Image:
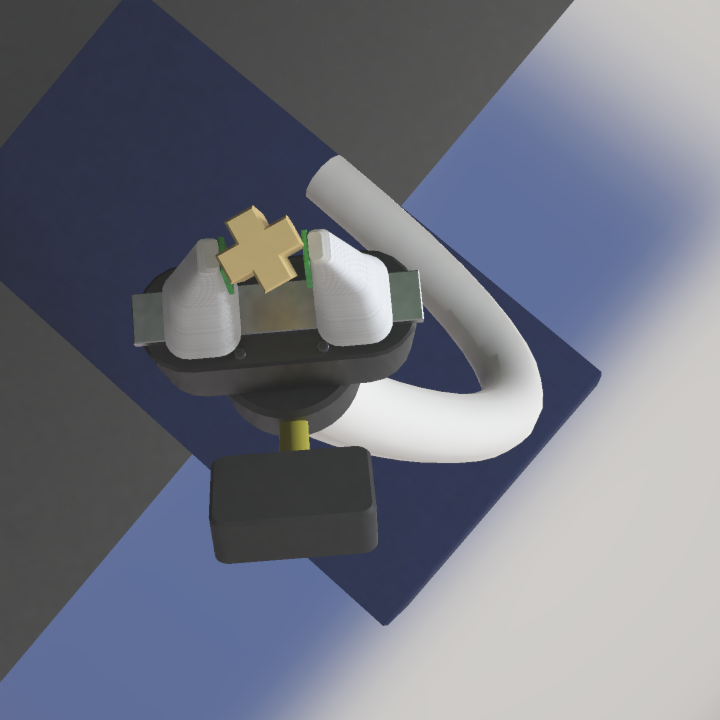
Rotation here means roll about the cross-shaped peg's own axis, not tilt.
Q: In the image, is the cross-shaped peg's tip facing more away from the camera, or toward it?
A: toward

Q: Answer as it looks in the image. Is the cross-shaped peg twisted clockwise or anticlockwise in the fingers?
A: anticlockwise

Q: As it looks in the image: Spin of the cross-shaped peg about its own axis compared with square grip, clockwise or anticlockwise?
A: anticlockwise

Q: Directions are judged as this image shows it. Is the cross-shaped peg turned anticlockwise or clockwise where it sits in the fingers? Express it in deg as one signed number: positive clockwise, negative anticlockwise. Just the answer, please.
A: -24

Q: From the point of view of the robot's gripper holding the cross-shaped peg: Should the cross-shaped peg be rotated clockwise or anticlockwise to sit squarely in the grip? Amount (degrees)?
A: anticlockwise, 24°
